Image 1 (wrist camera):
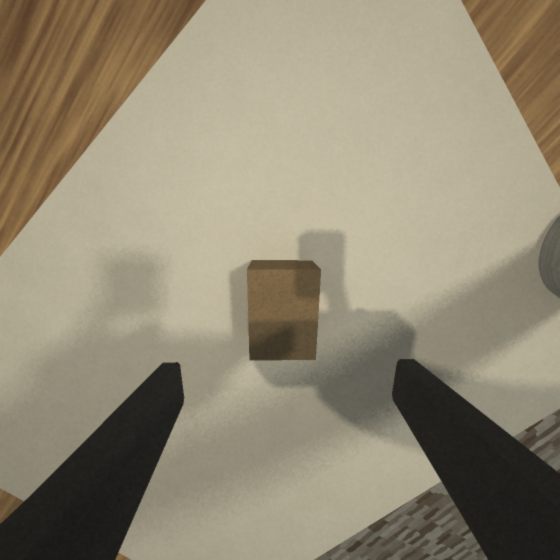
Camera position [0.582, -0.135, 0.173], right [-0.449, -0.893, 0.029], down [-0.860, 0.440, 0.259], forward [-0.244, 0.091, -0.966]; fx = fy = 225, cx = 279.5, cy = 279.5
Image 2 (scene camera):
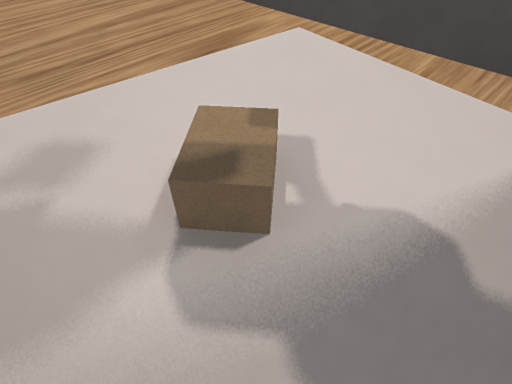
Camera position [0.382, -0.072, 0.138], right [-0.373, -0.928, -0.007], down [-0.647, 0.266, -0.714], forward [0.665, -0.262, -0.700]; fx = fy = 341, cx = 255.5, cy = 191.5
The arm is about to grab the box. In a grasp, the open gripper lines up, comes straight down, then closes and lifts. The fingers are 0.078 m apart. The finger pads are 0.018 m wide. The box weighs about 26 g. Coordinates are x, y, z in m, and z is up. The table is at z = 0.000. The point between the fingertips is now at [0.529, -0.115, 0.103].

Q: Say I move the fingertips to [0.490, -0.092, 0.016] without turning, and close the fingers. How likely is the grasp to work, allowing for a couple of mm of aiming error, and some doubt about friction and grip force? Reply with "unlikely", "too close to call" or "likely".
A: too close to call
